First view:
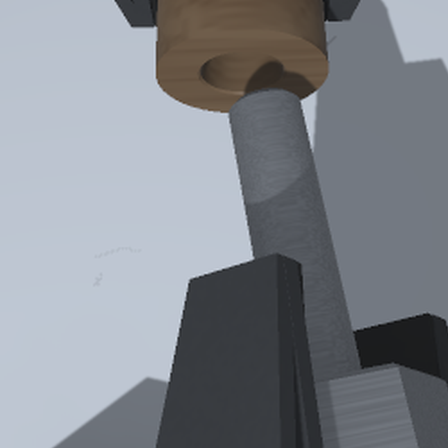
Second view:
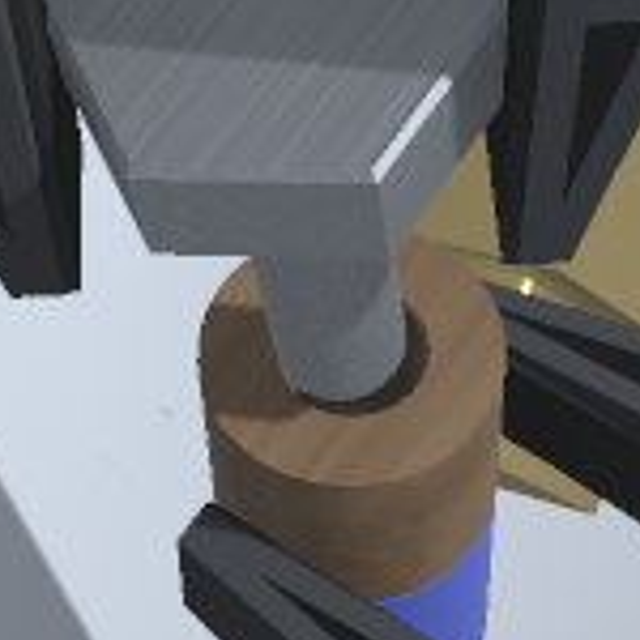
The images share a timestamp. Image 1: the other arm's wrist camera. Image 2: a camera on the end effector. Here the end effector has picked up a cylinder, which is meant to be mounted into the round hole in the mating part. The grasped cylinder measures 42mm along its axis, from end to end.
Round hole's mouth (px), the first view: [242, 73]
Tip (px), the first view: [263, 103]
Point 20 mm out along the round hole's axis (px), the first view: [247, 235]
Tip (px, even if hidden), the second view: [341, 344]
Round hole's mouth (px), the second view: [351, 348]
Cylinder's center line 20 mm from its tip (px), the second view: [311, 199]
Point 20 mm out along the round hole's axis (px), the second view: [346, 175]
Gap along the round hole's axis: 4.5 mm
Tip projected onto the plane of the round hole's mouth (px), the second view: [342, 380]
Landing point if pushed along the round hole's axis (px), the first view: [262, 69]

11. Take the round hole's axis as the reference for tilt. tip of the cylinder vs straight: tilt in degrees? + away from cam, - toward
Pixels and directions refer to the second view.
+7°

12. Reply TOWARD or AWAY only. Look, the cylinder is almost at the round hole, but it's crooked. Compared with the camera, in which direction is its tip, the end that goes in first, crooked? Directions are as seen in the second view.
AWAY

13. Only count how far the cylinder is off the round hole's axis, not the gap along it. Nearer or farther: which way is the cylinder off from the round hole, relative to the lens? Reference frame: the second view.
Nearer

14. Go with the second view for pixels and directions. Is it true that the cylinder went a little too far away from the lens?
No

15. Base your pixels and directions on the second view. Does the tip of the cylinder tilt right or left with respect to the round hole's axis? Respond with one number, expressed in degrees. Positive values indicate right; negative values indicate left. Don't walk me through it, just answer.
4

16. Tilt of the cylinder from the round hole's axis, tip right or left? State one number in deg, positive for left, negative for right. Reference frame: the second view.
-4

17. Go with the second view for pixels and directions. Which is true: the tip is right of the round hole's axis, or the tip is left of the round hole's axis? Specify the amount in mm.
0.7 mm left
